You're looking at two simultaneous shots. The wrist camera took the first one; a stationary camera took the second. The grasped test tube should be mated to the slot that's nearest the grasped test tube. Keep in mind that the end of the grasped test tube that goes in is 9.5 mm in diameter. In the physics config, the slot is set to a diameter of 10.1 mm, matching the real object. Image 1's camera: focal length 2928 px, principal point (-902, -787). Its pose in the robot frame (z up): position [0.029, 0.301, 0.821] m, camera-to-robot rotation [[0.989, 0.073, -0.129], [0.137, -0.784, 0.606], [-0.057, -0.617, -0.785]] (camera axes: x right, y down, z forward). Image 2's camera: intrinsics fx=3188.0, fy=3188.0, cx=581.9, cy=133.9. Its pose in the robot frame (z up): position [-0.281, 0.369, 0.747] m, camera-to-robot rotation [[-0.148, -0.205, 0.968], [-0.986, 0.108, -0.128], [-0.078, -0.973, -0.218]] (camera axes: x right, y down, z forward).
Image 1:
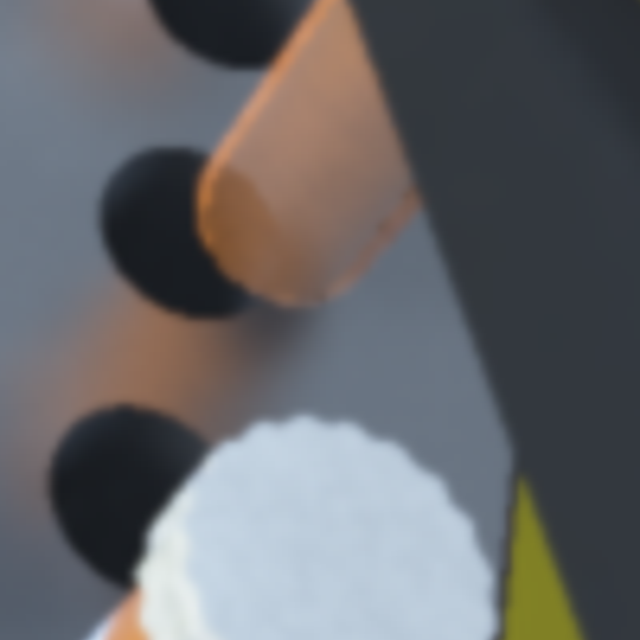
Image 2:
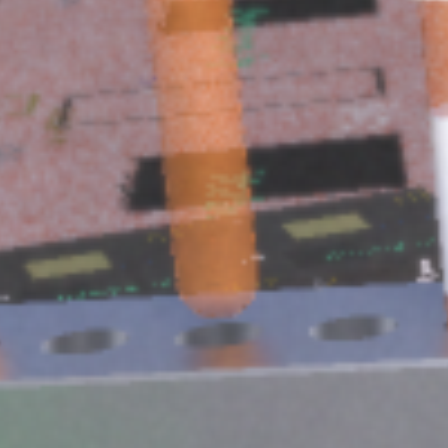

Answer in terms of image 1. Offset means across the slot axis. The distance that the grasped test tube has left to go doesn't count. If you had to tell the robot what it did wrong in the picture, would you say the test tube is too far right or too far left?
I'd say it's too far right.
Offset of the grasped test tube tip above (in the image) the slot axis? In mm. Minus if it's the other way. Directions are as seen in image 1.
-1.1
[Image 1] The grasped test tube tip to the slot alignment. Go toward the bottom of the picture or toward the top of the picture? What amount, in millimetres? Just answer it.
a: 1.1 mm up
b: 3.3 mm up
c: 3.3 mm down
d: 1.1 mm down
a
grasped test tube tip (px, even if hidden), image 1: (266, 243)
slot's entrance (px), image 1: (188, 231)
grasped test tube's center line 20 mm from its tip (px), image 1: (365, 112)
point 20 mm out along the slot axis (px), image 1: (278, 100)
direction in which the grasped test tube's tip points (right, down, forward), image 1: [0.06, 0.62, 0.78]
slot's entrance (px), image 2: (219, 335)
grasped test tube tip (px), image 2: (221, 316)
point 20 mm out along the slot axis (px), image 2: (200, 165)
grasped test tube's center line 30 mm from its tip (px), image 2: (194, 62)
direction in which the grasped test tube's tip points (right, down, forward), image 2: [0.08, 0.97, 0.22]
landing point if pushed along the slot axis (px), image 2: (222, 325)
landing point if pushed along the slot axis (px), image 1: (261, 249)
